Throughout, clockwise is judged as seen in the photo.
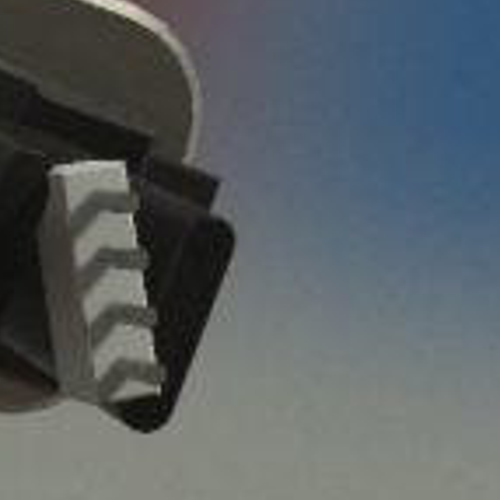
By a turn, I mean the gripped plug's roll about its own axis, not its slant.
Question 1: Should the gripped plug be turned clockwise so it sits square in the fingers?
yes
